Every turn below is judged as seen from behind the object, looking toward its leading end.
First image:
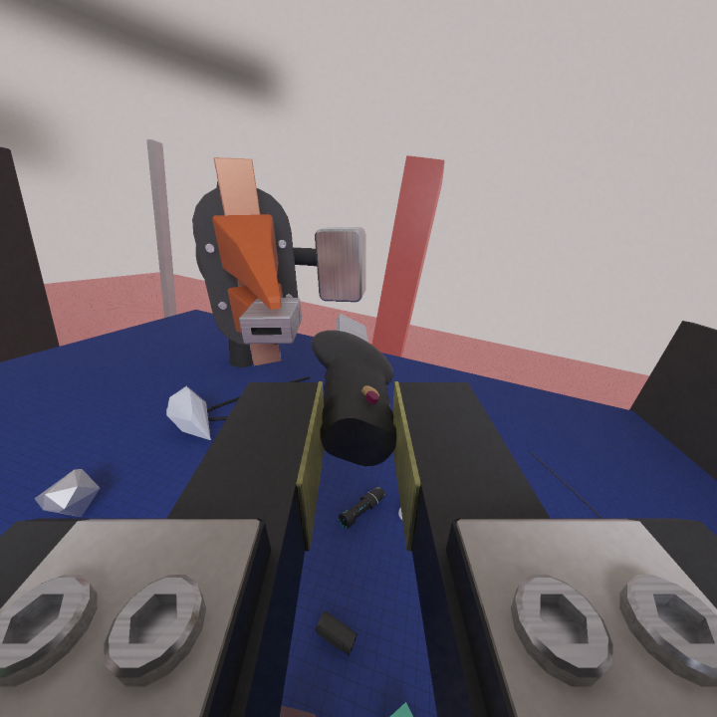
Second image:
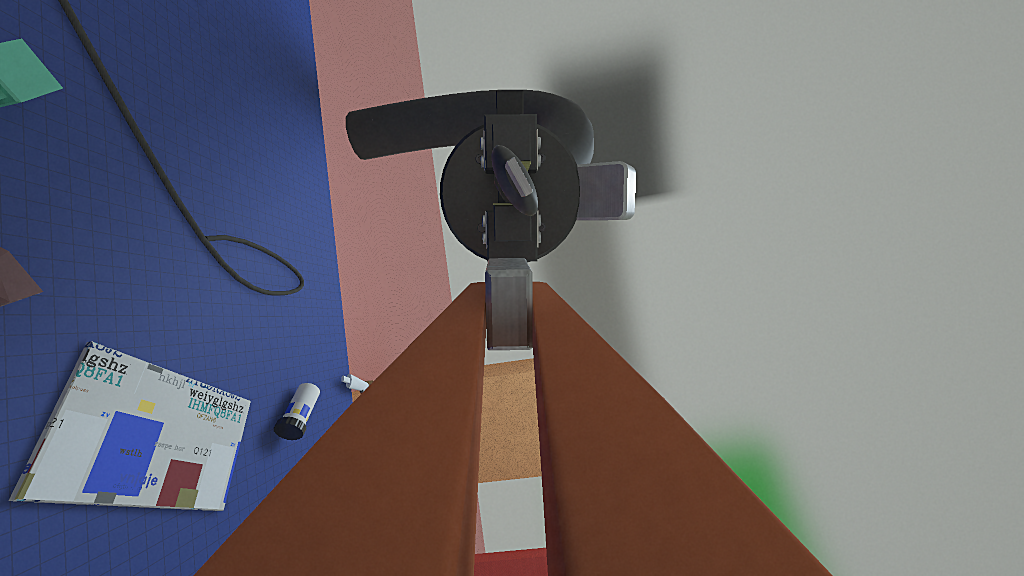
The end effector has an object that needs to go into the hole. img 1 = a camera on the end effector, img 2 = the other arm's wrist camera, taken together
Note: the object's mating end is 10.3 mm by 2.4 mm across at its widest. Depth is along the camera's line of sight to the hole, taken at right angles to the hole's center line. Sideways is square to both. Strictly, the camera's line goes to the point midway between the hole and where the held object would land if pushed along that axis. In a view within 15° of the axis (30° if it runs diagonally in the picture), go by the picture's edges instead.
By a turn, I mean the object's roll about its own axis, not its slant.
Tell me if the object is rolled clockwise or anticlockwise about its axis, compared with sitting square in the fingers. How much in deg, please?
29.1 degrees clockwise
